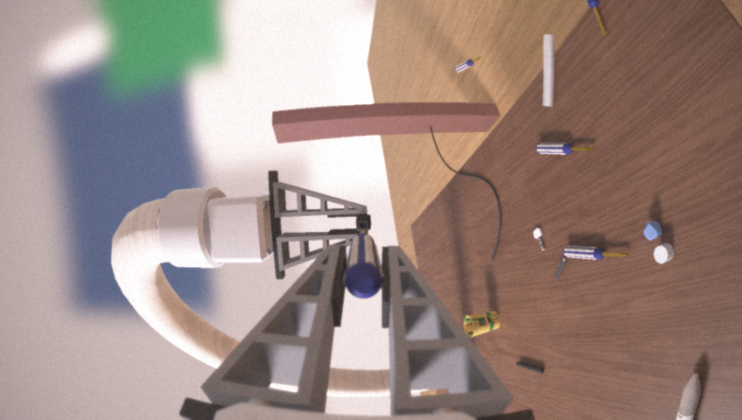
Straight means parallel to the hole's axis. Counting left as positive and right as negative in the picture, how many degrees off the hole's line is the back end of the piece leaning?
-2°

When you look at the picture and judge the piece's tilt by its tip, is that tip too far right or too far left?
The tip is too far left.
